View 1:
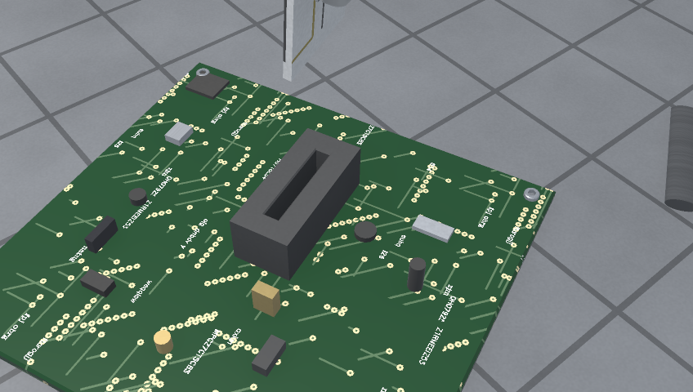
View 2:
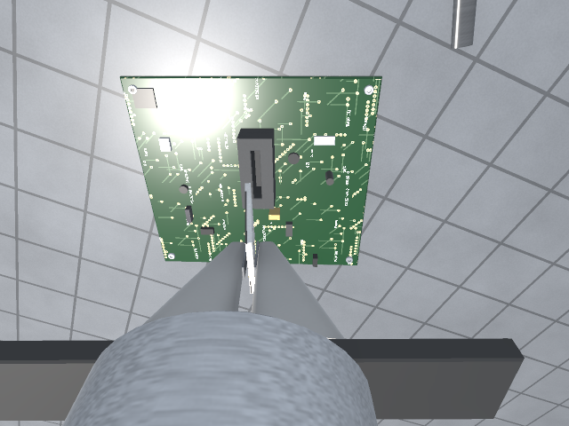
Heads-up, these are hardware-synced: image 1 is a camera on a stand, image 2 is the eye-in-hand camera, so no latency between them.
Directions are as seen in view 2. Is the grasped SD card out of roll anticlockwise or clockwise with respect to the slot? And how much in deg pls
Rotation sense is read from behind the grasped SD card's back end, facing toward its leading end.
0°
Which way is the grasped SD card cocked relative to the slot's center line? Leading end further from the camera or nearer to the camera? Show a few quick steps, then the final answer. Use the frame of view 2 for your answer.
If it were straight, the grasped SD card would be seen about 33° from end-on
It's seen about 38° from end-on
Its back end leans 38 - 33 = 5° further from the camera, so its leading end points nearer to the camera
Answer: Nearer
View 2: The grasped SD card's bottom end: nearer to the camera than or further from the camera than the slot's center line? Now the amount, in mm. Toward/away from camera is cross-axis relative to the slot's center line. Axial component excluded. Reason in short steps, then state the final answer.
View 2: leading end at (249, 208), slot at (256, 175)
View 1: leading end at (314, 46), slot at (298, 182)
Let g be the gap along the axis, d the offset away from view 2's camera, and s the offset to the right in view 2
s ≈ 0.4 mm
In view 2 it looks 12.8 mm out along the axis: 0.47 g + 0.88 d = 12.8
In view 1 it looks 30.2 mm out along the axis: 0.69 g - 0.5 d - 0.53 s = 30.2
Solving: g = 39.4 mm, d = -6.5 mm
Answer: 6.5 mm nearer
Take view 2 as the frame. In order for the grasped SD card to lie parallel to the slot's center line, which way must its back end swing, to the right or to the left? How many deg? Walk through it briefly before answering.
Leading end at (249, 208)
30 mm back along its center line: (251, 265)
If it were straight, that would be at (238, 258)
The difference has a component of 14.2 px to the right
At about 3.11 px/mm, that's 14.2 / 3.11 = 4.6 mm
Its back end leans asin(4.6 / 30) = 9° that way, so its leading end points to the left
Answer: 9° left
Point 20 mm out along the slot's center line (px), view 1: (295, 124)
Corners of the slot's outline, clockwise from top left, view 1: (316, 149), (329, 154), (278, 219), (264, 213)
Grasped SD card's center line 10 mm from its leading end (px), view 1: (316, 12)
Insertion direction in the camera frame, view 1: [-0.01, 0.68, 0.74]
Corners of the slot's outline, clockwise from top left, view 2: (250, 151), (259, 151), (261, 198), (253, 198)
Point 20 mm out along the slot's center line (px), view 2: (251, 196)
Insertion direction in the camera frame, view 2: [0.04, -0.55, 0.84]
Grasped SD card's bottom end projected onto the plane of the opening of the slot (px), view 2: (259, 164)
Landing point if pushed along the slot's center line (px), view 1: (317, 170)
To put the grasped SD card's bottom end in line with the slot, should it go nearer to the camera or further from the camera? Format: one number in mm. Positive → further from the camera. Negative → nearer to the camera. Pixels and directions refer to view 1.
-4.3
